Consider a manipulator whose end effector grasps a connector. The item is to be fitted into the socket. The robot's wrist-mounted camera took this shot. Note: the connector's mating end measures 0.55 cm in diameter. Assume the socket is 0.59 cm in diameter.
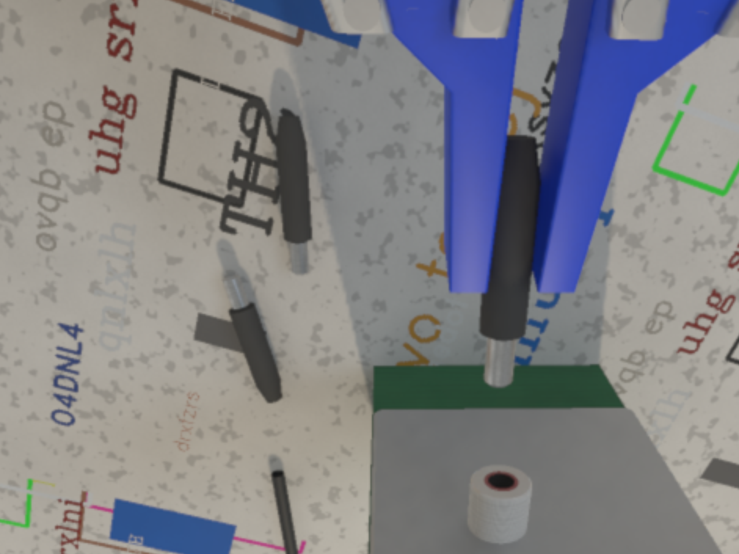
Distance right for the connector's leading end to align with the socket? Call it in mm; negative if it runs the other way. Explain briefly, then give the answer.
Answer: Tip at (497, 383), socket at (501, 481)
Gap along the axis ≈ 25.7 mm
Pushed straight in, it lands at (488, 489)
Its miss has a component of 11.7 px left
Scale that way ≈ 4.63 px/mm
Offset = 11.7 / 4.63 = 2.5 mm
Final answer: 2.5
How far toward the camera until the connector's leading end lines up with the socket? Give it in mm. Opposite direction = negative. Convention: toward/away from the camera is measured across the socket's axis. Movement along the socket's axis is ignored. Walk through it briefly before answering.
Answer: Tip at (497, 383), socket at (501, 481)
Gap along the axis ≈ 25.7 mm
Pushed straight in, it lands at (488, 489)
Its miss has a component of 9.1 px toward the camera
Scale that way ≈ 2.68 px/mm
Offset = 9.1 / 2.68 = 3.4 mm
Final answer: -3.4
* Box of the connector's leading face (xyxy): [488, 378, 507, 387]
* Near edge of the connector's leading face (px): (497, 387)
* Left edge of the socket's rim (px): (487, 479)
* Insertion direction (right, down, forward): [-0.01, 0.86, 0.51]
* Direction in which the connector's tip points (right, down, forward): [-0.01, 0.86, 0.51]
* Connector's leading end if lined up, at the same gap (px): (511, 376)
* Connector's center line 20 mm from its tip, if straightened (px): (506, 285)
